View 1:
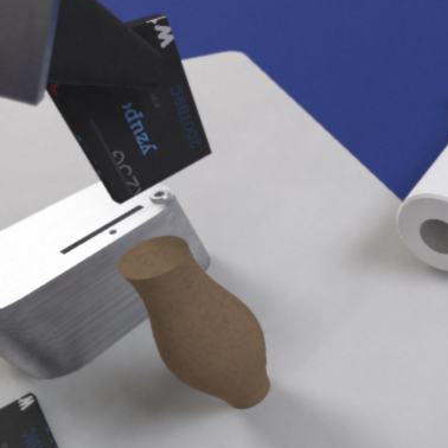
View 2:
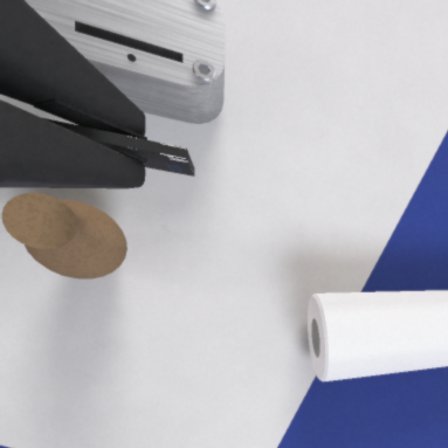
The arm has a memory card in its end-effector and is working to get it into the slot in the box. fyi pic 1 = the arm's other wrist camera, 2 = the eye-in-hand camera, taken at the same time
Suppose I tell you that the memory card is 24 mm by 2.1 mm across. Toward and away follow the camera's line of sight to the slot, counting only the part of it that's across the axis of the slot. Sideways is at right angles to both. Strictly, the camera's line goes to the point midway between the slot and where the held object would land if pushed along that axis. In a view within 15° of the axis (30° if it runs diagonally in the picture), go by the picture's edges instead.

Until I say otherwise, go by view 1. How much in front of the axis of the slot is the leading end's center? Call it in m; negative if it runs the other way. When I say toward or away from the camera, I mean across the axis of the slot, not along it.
0.0369

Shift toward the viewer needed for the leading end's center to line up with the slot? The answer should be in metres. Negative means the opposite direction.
-0.0369

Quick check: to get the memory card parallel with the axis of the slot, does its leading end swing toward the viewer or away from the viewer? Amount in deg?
9.2 degrees toward

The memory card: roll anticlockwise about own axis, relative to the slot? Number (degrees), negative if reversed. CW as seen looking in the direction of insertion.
0.0

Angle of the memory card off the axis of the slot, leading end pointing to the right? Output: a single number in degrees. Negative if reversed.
-3.5

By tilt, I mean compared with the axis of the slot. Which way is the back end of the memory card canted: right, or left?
It's canted right.
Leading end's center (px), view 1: [166, 175]
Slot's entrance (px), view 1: [104, 228]
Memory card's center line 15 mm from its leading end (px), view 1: [140, 118]
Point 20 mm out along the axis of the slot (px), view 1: [59, 171]
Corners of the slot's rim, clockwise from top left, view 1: [58, 251], [139, 204], [145, 207], [64, 254]
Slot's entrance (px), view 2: [131, 42]
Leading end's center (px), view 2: [135, 161]
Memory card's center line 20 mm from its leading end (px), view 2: [119, 147]
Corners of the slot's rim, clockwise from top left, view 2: [74, 20], [183, 53], [183, 63], [74, 31]
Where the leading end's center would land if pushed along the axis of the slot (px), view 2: [151, 190]
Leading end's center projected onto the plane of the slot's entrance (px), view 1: [216, 262]
